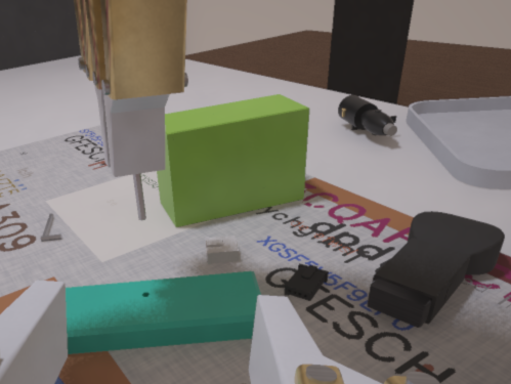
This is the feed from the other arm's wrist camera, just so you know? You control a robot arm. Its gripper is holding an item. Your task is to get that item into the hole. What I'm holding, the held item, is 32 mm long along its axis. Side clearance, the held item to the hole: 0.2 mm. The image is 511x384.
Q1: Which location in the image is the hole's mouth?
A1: [145, 294]
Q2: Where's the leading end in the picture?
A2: [142, 219]
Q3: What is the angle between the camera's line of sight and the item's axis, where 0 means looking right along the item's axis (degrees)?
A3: 75°
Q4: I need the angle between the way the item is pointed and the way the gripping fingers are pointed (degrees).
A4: 13°
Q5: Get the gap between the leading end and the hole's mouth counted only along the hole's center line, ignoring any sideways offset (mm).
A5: 38 mm
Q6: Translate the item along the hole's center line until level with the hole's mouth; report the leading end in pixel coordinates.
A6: [153, 294]
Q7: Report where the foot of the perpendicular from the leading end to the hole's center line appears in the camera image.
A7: [134, 220]
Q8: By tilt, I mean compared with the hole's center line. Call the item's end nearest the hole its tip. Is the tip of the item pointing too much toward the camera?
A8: Yes
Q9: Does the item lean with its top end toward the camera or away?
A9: away
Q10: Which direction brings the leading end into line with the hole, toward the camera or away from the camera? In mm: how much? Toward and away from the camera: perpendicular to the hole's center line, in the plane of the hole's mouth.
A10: Away, 1 mm
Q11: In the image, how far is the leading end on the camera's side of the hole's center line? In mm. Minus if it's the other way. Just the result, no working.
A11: 1
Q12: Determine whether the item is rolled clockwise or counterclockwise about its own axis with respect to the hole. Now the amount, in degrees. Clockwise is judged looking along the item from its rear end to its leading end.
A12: Unclear from this view: somewhere between 10° counterclockwise and 65° counterclockwise. A closer look or another angle would help.
